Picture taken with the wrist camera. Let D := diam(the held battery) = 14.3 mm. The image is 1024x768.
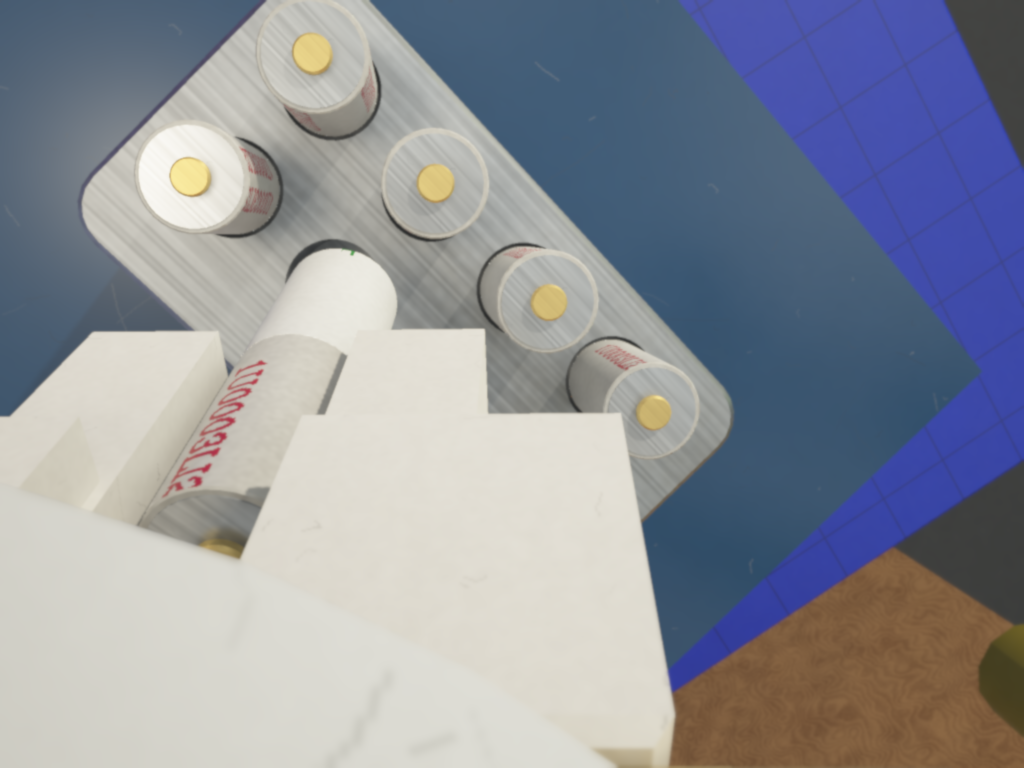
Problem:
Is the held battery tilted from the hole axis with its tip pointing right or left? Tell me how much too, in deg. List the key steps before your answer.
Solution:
Tip at (342, 298)
30 mm back along its center line: (286, 423)
If it were straight, that would be at (319, 322)
The difference has a component of 40.1 px left
At about 10.39 px/mm, that's 40.1 / 10.39 = 3.9 mm
Its tail end leans asin(3.9 / 30) = 7° that way, so its tip points right
=> Right, 7 degrees

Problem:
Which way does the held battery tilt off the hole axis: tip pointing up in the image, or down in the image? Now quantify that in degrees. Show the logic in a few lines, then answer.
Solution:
Tip at (342, 298)
30 mm back along its center line: (286, 423)
If it were straight, that would be at (319, 322)
The difference has a component of 103.9 px down in the image
At about 10.03 px/mm, that's 103.9 / 10.03 = 10.4 mm
Its tail end leans asin(10.4 / 30) = 20° that way, so its tip points up in the image
=> Up, 20 degrees

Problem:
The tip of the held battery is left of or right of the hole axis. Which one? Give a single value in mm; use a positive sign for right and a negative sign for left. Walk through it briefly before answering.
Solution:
Tip at (342, 298), hole at (334, 287)
Gap along the axis ≈ 27.5 mm
Pushed straight in, it lands at (355, 286)
Its miss has a component of 21.3 px right
Scale that way ≈ 6.24 px/mm
Offset = 21.3 / 6.24 = 3.4 mm
=> +3.4

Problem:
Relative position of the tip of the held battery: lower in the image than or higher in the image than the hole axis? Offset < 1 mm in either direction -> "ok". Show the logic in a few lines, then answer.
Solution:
Tip at (342, 298), hole at (334, 287)
Gap along the axis ≈ 27.5 mm
Pushed straight in, it lands at (355, 286)
Its miss has a component of 1.7 px up in the image
Scale that way ≈ 6.17 px/mm
Offset = 1.7 / 6.17 = 0.3 mm
=> ok
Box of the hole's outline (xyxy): [285, 239, 382, 335]
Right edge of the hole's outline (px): (383, 287)
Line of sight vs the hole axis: 6 degrees
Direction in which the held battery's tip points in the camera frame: [0.02, -0.51, 0.86]
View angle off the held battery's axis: 27 degrees
